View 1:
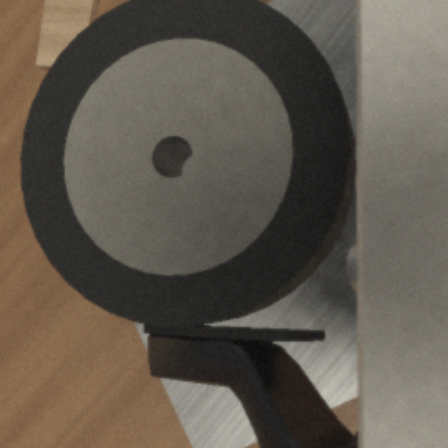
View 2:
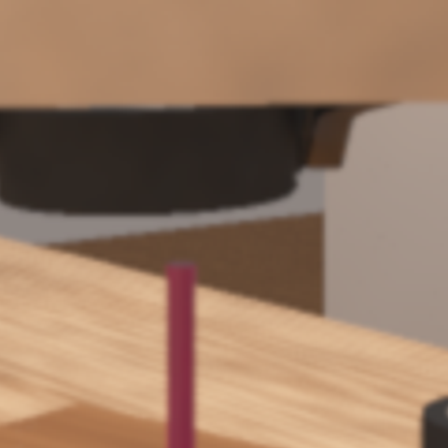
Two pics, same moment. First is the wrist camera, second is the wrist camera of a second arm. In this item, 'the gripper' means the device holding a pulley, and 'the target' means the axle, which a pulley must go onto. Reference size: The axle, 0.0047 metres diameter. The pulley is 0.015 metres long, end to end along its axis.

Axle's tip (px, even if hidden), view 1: (213, 151)
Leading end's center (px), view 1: (199, 172)
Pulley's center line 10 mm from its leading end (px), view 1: (181, 162)
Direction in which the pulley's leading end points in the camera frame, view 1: [0.36, 0.02, 0.93]
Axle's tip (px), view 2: (181, 264)
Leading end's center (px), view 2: (146, 194)
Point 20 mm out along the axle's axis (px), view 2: (180, 136)
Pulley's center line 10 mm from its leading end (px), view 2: (144, 130)
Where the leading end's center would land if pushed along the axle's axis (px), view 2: (147, 265)
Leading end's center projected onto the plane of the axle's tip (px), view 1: (216, 182)
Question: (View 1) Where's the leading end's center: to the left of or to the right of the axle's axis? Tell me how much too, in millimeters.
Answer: Right, 0.4 mm
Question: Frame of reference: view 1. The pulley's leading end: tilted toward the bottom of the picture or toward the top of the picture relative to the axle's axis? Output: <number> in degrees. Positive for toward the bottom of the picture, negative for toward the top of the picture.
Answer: -1
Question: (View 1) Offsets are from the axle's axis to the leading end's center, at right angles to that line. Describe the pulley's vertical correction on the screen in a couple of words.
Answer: Move it up
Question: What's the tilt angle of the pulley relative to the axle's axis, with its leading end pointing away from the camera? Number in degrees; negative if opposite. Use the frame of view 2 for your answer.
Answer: 0
